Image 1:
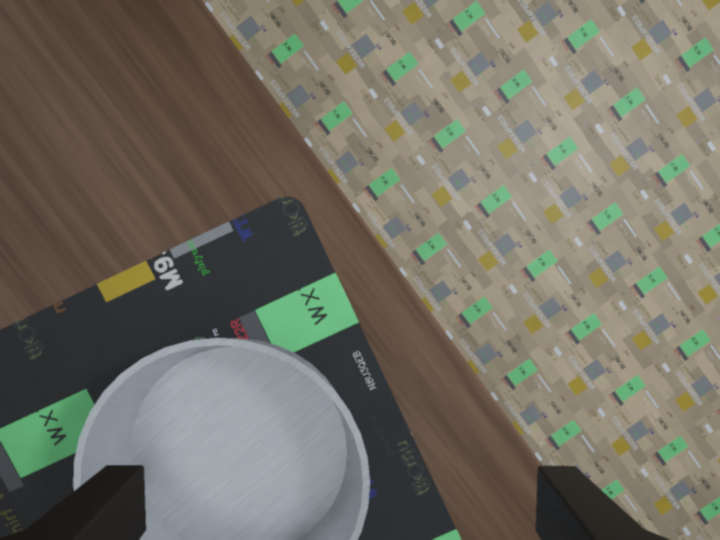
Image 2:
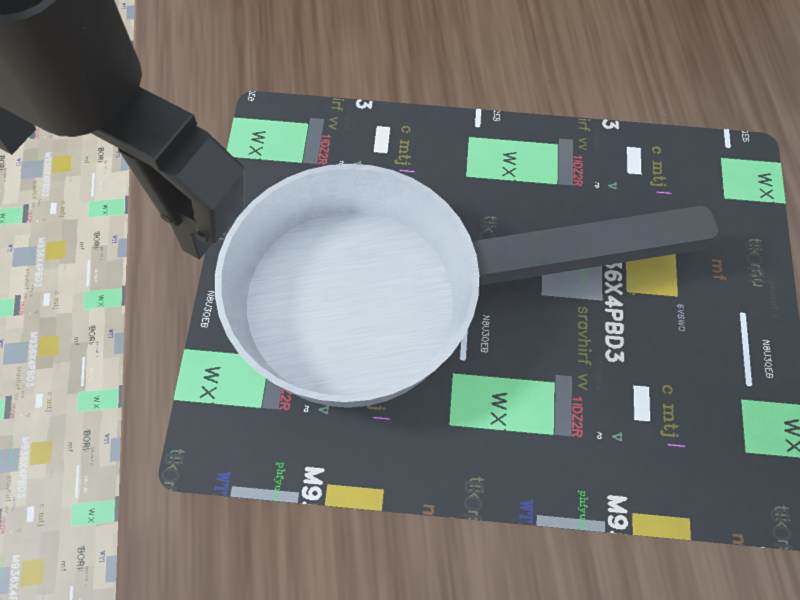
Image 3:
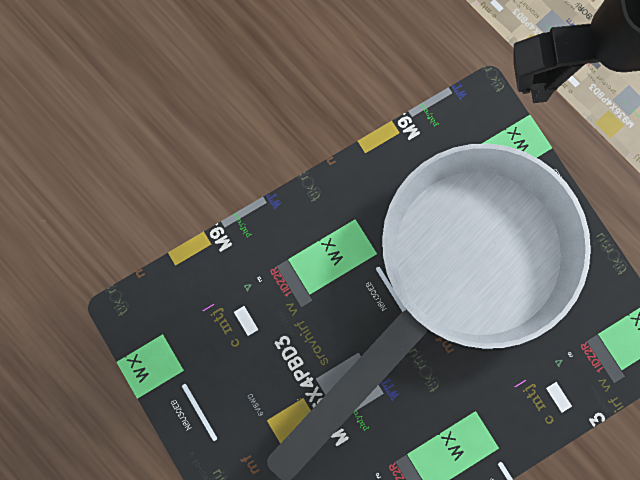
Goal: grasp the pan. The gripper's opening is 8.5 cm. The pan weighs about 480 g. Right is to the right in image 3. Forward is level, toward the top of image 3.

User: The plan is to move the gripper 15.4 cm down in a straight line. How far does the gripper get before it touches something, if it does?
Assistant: About 13.2 cm
